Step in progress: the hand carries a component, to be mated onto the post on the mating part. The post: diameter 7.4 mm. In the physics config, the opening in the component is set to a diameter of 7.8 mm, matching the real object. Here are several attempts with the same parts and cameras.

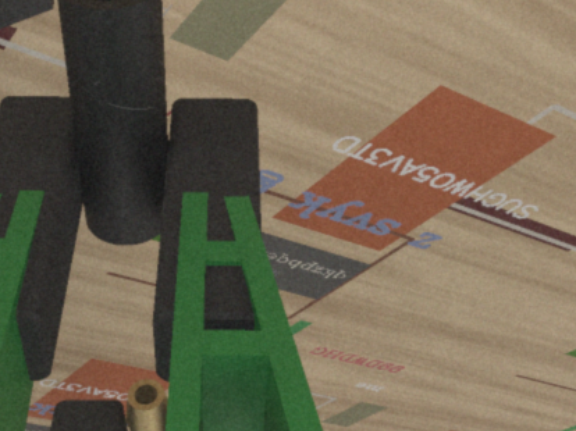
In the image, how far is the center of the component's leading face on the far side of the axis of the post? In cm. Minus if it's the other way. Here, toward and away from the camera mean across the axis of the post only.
0.27

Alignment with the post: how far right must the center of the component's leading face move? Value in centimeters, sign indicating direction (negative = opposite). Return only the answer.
-0.12

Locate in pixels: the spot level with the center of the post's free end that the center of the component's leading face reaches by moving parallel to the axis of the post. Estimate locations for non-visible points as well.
[151, 378]

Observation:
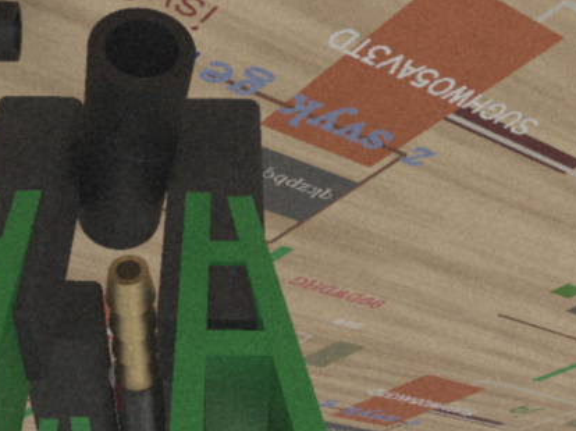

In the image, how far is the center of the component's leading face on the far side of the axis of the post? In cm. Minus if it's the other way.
0.22

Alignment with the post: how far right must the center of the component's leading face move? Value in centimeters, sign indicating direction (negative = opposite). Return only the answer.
0.05

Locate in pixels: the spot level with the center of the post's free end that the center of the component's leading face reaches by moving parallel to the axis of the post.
[123, 258]

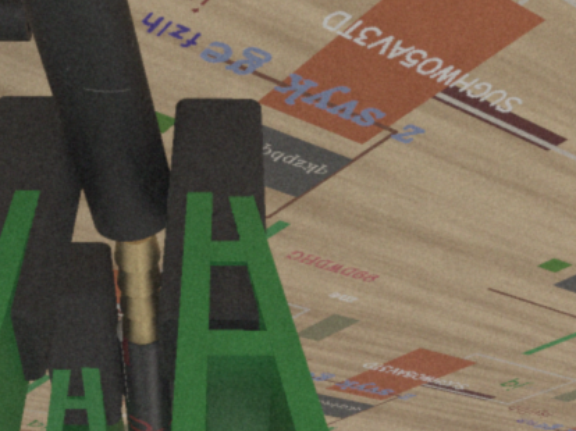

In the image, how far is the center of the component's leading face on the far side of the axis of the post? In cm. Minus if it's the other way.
-1.22

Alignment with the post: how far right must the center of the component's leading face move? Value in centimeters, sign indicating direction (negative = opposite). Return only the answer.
-0.03

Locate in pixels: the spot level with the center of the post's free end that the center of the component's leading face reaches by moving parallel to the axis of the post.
[142, 292]

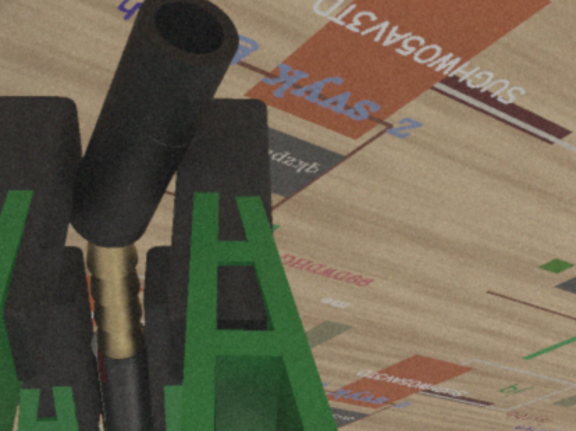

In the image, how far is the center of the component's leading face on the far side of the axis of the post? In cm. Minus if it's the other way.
0.00

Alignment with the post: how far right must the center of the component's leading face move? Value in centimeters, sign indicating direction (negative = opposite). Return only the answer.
0.00

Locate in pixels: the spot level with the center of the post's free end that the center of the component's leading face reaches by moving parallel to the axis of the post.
[109, 232]

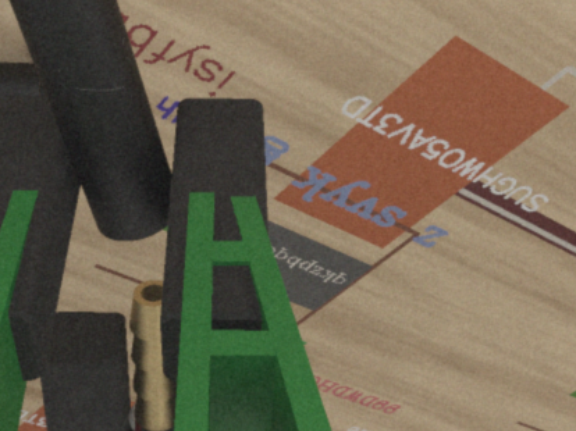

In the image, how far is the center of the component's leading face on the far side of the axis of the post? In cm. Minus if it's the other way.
-0.14

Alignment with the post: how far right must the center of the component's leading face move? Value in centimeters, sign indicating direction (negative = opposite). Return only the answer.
0.15

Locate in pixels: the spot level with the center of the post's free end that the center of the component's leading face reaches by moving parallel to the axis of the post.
[143, 300]

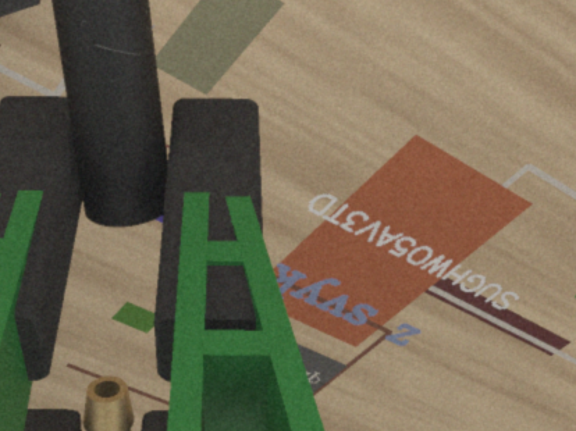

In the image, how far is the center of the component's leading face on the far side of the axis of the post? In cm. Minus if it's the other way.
-0.08

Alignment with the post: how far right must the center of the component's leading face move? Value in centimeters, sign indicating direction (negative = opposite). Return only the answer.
-0.40

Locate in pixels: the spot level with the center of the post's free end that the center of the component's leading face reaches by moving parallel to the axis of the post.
[135, 390]
